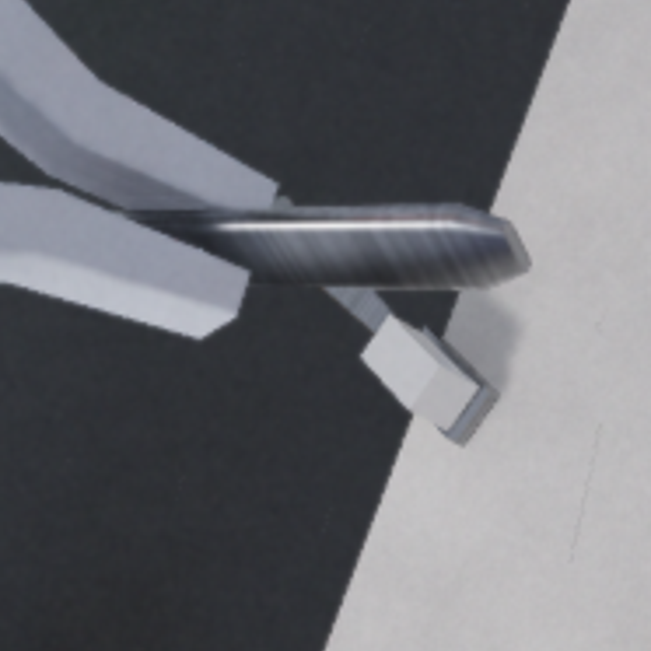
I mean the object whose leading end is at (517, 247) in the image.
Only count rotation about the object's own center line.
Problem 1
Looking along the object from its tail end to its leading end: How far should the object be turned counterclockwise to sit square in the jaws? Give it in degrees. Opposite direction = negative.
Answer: -16.8
